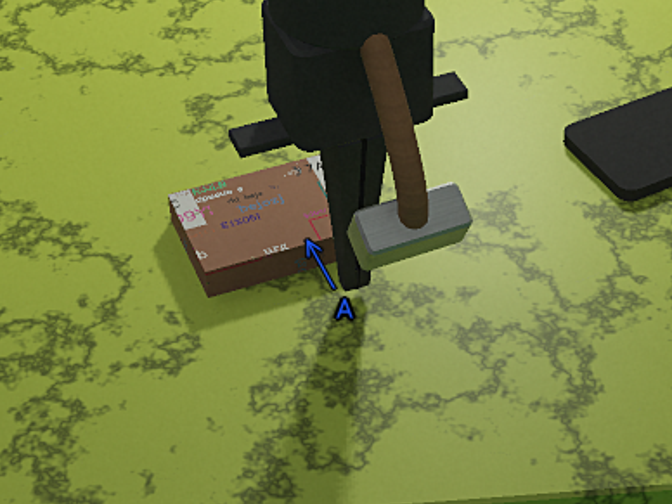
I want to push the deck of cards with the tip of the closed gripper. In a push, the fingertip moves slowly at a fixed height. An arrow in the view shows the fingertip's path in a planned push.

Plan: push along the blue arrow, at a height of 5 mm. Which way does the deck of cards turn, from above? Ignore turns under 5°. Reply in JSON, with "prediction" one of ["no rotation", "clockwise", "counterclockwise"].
{"prediction": "counterclockwise"}

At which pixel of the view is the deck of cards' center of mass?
(270, 222)

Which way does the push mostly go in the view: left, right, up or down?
up

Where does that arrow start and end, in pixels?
From (334, 288) to (307, 241)
